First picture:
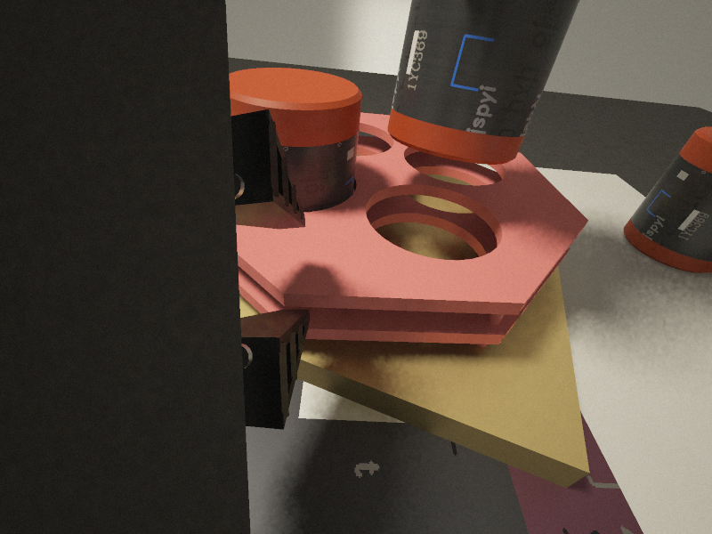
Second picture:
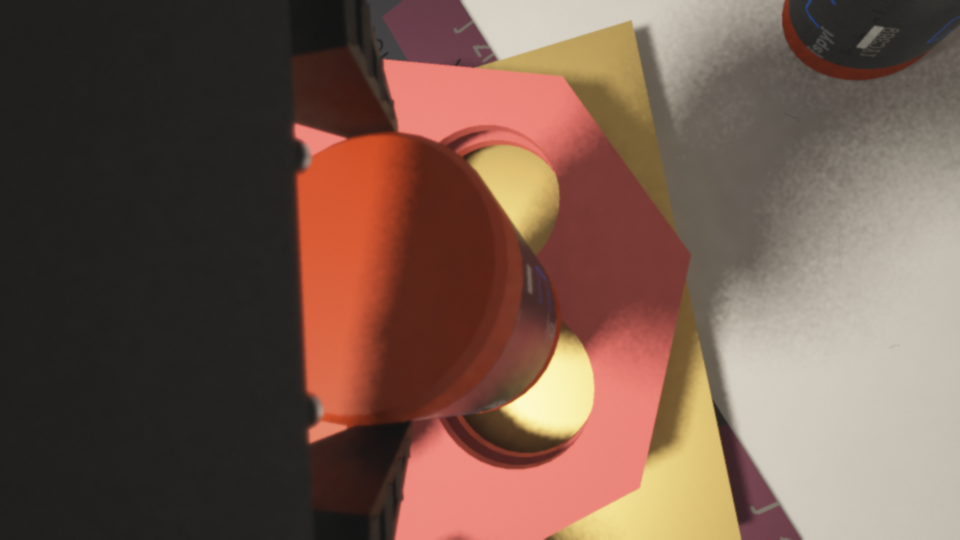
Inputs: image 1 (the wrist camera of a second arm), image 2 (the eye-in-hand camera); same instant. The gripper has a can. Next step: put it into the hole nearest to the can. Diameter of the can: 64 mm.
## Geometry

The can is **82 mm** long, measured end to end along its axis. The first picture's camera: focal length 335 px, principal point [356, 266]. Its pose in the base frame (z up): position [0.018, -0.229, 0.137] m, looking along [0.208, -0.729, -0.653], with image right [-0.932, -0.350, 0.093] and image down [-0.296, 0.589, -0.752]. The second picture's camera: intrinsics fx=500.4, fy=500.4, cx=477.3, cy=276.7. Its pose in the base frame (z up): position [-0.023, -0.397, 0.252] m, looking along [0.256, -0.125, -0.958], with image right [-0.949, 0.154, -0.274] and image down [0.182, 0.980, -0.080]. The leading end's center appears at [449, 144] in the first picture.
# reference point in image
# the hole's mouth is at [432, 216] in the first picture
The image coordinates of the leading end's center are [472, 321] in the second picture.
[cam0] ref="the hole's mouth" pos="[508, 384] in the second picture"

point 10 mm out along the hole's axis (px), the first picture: [438, 198]
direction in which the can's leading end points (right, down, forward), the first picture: [-0.15, 0.83, 0.54]
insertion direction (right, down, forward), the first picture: [-0.09, 0.75, 0.65]
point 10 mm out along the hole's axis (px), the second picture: [503, 387]
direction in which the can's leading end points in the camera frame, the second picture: [0.29, 0.22, 0.93]
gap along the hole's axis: 26.6 mm
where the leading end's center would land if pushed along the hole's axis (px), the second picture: [491, 321]
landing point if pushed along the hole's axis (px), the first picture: [435, 192]
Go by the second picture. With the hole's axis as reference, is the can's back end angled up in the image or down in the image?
up
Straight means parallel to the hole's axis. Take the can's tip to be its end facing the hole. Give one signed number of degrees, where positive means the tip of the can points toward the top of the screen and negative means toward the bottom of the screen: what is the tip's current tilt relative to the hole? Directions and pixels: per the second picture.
-8.3
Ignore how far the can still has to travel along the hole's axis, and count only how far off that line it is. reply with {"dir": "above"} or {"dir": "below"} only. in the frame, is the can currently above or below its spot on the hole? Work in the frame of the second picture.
{"dir": "above"}
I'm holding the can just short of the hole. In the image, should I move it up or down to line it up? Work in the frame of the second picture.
down
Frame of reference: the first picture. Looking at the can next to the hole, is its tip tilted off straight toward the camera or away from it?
Its tip is tilted off toward the camera.
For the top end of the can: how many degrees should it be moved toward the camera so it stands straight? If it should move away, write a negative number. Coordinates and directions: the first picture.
+8.3°
